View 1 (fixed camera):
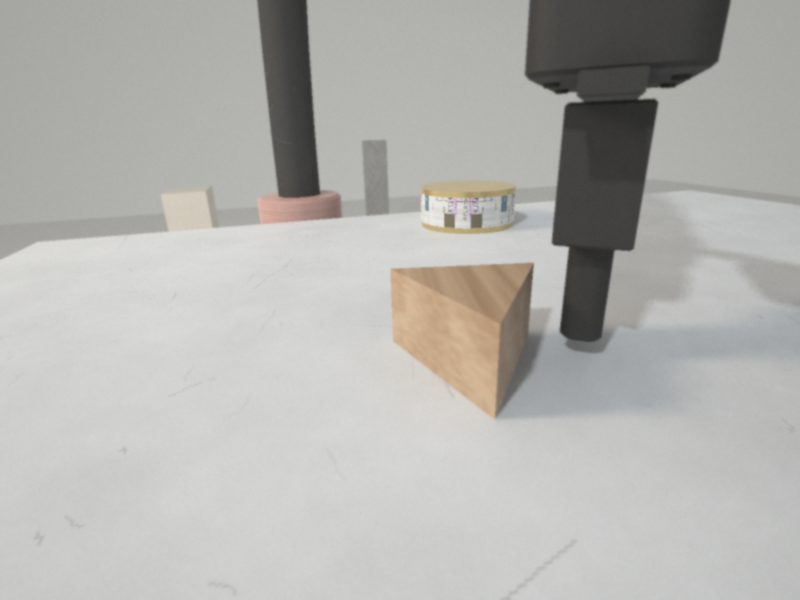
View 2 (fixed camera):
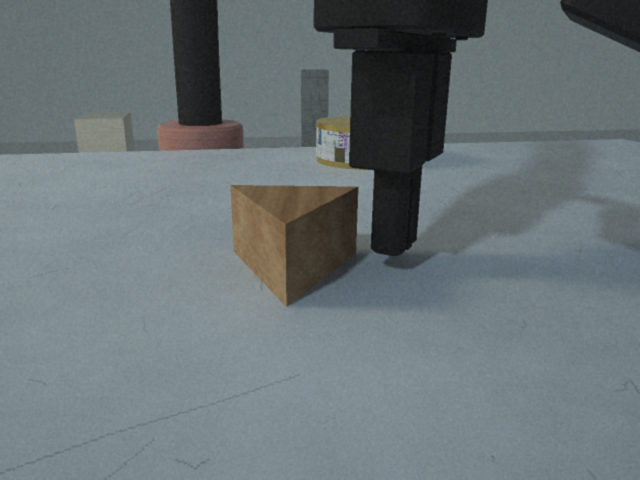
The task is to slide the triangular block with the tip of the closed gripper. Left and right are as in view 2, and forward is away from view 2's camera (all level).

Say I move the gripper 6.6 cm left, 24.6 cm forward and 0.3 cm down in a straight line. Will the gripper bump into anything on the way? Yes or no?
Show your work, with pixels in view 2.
Path of the gripper's tip: [394, 246] to [283, 153]
Height above the table: 0.9 cm to 0.7 cm
After 2.1 cm, a finger hits the triangular block at [356, 232].
Answer: Yes
